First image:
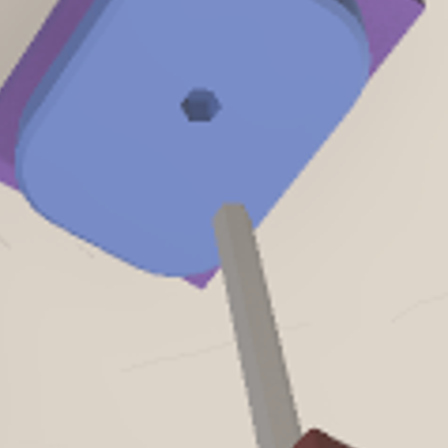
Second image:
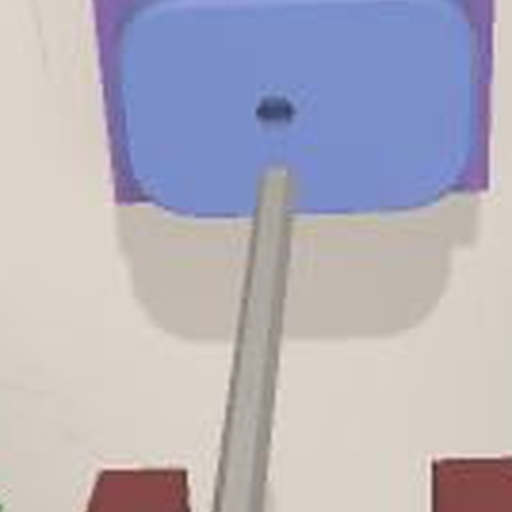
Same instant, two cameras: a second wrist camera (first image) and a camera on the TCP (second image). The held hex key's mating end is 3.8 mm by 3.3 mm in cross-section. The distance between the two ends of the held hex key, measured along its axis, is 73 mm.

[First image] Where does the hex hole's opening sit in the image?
(200, 106)
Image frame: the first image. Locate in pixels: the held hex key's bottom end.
(231, 217)
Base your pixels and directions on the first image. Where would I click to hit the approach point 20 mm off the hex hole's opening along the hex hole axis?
(205, 207)
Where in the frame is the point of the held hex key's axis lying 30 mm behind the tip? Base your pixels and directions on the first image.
(272, 408)
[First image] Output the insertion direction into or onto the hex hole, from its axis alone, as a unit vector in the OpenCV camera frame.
[0.01, -0.56, 0.83]
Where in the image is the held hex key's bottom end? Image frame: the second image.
(277, 181)
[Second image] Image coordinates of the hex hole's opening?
(275, 112)
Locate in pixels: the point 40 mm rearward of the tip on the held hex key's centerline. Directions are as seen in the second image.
(245, 446)
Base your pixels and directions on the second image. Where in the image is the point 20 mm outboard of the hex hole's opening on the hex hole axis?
(275, 219)
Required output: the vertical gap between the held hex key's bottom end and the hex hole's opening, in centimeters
1.83 cm
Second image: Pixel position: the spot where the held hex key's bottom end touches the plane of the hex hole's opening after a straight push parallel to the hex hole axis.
(277, 85)
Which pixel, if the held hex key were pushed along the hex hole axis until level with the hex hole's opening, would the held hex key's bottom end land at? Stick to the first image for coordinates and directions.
(225, 123)
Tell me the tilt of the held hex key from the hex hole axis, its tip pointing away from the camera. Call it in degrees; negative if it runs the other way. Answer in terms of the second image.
2.9
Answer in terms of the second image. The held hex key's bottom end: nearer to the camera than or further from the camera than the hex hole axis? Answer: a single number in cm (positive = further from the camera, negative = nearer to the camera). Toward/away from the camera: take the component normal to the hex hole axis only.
-0.33
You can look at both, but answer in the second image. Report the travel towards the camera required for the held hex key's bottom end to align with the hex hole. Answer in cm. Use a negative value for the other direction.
-0.33
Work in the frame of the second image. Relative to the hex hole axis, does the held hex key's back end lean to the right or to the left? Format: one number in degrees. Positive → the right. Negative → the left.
-3.6
